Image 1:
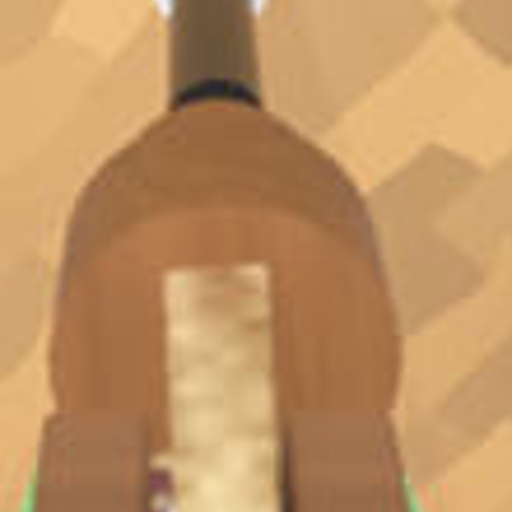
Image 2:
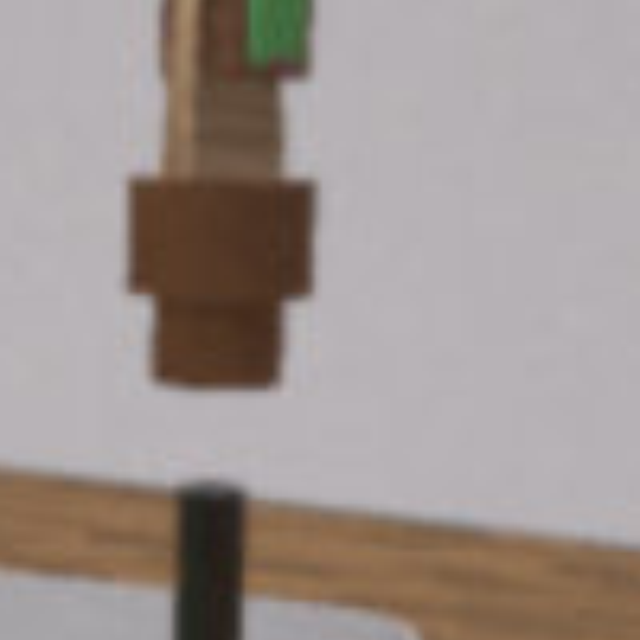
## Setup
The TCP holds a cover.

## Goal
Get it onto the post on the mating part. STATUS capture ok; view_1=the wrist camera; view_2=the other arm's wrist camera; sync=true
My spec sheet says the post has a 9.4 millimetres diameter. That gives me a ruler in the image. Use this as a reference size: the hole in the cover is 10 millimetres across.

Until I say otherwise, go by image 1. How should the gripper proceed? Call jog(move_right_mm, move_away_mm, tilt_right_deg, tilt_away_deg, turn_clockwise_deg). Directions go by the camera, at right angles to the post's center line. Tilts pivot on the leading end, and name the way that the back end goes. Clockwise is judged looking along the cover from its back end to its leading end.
jog(0.2, 0.0, 0, 0, 0)
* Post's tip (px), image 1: [216, 126]
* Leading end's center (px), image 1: [217, 194]
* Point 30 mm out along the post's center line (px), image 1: [223, 287]
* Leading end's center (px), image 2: [216, 382]
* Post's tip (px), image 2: [212, 487]
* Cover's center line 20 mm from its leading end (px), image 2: [221, 230]
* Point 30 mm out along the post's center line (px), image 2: [219, 262]
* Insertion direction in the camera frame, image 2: [-0.02, 0.99, 0.17]
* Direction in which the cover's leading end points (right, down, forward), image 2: [-0.02, 0.99, 0.17]
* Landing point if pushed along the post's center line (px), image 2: [212, 487]
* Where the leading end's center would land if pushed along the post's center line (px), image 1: [214, 126]
